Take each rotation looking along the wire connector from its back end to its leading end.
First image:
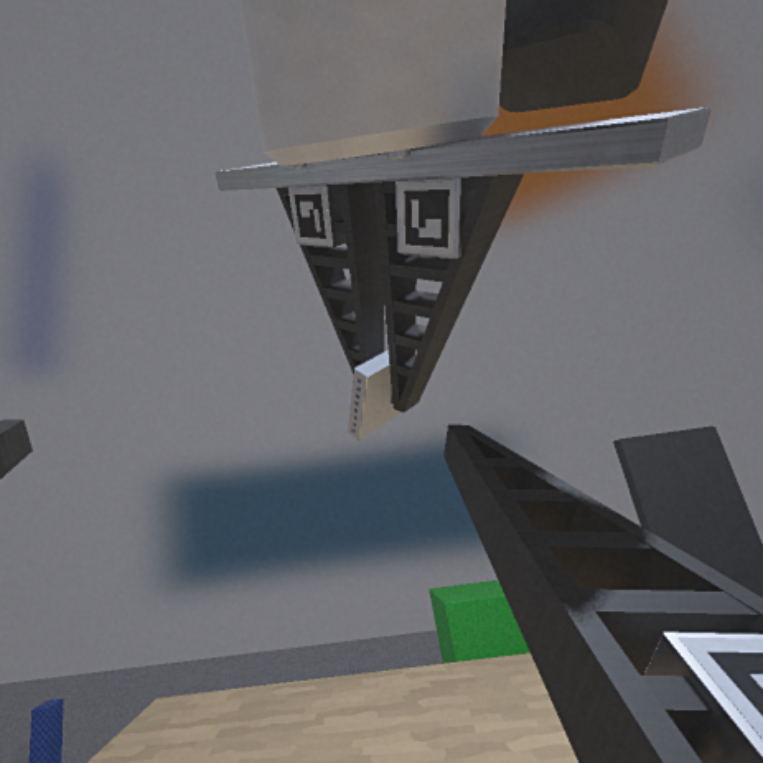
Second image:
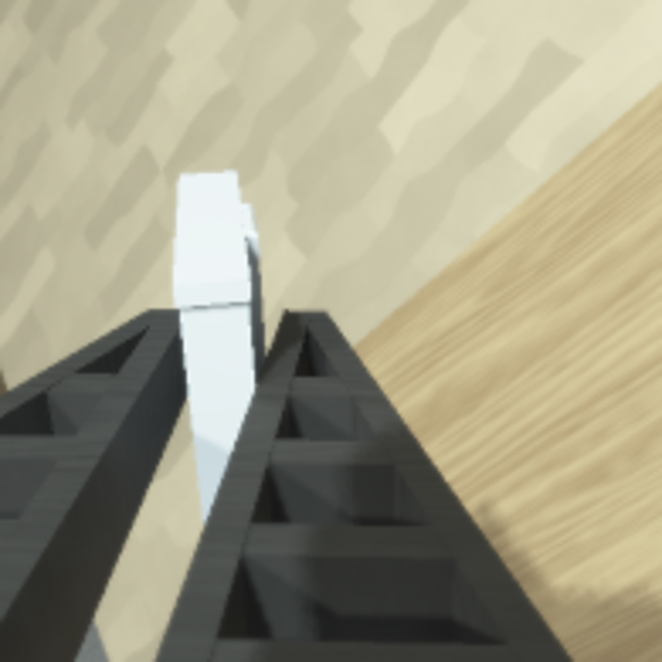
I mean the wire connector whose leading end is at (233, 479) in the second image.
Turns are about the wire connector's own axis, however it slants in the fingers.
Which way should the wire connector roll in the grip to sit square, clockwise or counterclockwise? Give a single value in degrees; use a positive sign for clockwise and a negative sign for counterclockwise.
13

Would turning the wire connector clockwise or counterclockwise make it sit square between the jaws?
clockwise

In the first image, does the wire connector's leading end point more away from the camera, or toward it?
toward
